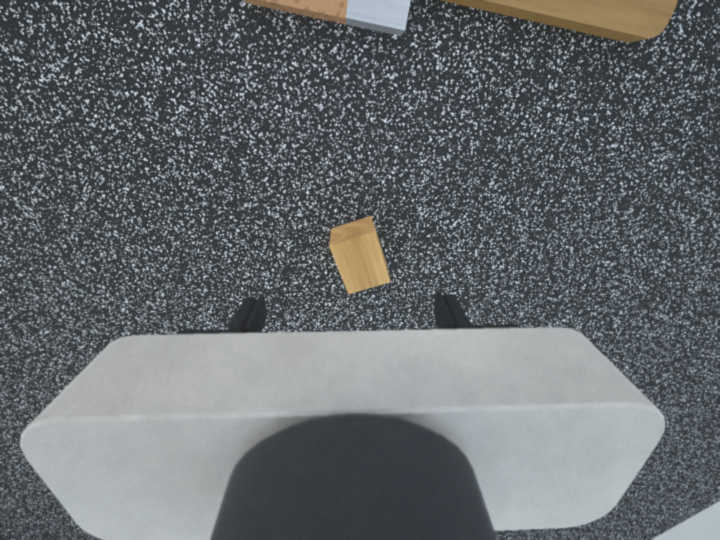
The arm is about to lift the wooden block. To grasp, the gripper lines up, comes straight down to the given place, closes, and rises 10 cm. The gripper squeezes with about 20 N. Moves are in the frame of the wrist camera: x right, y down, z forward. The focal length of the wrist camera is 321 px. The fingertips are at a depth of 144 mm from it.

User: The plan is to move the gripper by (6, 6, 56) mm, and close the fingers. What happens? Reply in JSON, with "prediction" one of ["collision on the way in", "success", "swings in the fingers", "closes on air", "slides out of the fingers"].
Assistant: {"prediction": "closes on air"}

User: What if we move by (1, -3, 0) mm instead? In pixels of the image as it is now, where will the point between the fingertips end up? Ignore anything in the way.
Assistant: (352, 295)

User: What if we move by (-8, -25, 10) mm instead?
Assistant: (334, 250)
